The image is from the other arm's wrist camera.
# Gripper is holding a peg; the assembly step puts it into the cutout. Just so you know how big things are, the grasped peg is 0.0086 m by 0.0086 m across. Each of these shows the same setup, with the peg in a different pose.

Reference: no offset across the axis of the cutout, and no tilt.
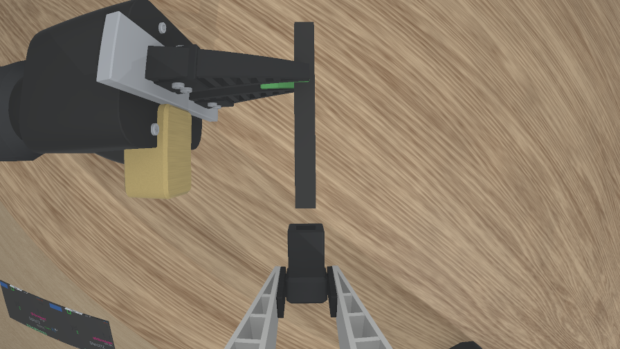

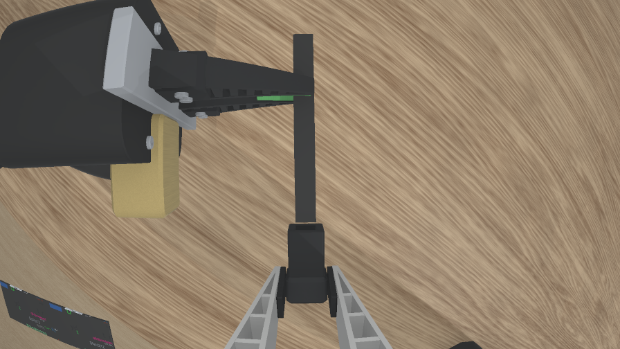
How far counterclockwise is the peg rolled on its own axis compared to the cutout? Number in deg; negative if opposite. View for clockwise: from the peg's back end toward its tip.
0

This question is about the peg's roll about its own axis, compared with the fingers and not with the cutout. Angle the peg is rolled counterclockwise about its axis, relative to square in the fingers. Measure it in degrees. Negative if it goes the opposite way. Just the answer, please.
-12

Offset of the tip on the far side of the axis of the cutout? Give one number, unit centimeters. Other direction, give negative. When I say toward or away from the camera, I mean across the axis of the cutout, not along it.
-0.01

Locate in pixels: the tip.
x=305, y=220

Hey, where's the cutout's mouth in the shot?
x=305, y=227

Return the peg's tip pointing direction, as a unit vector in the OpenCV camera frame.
[0.02, 1.00, 0.06]

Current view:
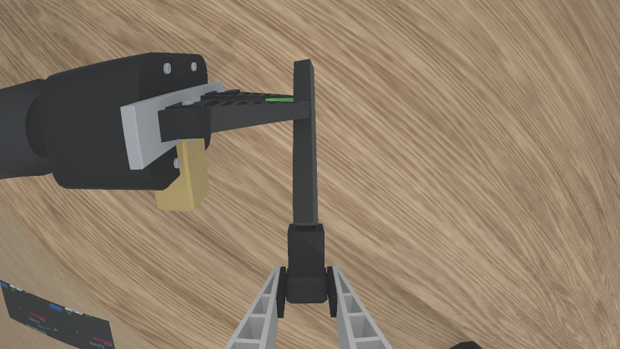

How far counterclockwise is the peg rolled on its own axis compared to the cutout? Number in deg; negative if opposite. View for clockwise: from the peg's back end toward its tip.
-15

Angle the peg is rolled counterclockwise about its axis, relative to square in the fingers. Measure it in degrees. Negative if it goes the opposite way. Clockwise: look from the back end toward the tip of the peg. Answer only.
-15

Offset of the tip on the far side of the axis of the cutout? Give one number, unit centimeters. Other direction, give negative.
-0.51

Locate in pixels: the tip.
x=305, y=224

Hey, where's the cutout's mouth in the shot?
x=305, y=227

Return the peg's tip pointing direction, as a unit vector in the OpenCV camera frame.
[0.02, 0.95, -0.30]

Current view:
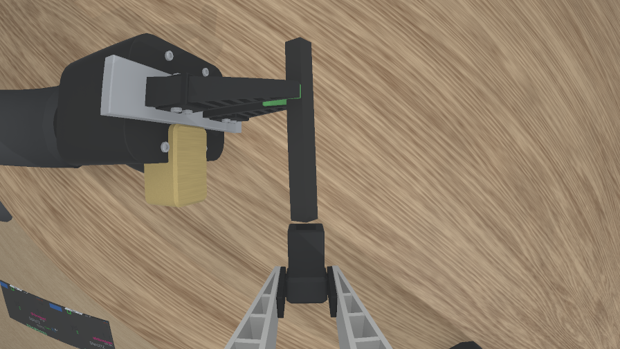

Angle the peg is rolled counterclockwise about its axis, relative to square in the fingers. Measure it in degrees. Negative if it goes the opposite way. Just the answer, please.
-23

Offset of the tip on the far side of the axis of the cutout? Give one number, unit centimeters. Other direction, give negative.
0.37

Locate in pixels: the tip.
x=304, y=219

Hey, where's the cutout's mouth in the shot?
x=305, y=227

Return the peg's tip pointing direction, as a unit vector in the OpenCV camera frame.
[0.04, 1.00, 0.06]

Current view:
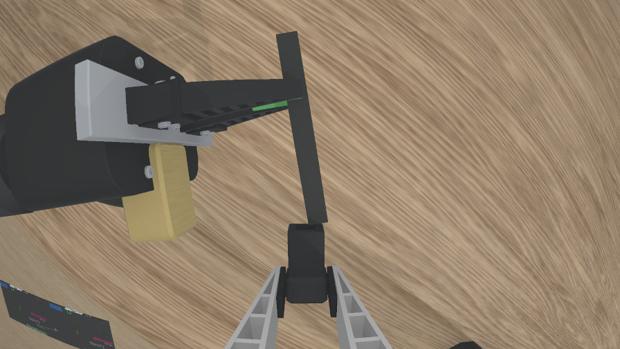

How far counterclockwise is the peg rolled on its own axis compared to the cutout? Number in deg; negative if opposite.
0

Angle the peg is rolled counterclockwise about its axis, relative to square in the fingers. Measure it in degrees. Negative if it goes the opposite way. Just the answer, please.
-1

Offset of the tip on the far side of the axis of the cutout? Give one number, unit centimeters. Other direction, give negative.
0.46

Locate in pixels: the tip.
x=317, y=219

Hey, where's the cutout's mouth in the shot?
x=305, y=227

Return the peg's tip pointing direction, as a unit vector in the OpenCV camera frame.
[0.16, 0.95, 0.25]

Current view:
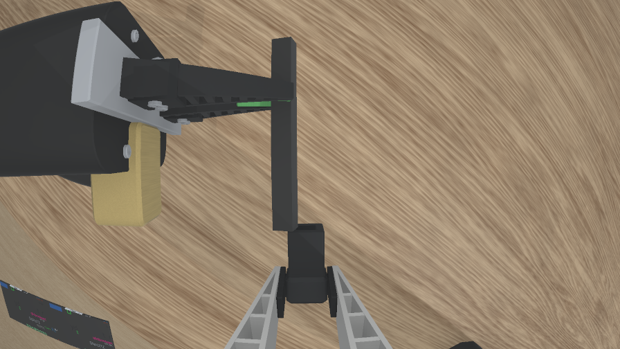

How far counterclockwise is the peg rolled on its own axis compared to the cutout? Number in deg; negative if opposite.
-14

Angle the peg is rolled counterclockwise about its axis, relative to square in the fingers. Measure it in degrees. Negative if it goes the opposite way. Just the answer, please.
-26

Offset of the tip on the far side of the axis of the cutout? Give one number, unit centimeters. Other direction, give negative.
-0.26

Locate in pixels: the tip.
x=285, y=228

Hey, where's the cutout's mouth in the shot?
x=305, y=227

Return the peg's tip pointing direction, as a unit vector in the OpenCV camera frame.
[0.01, 1.00, 0.06]
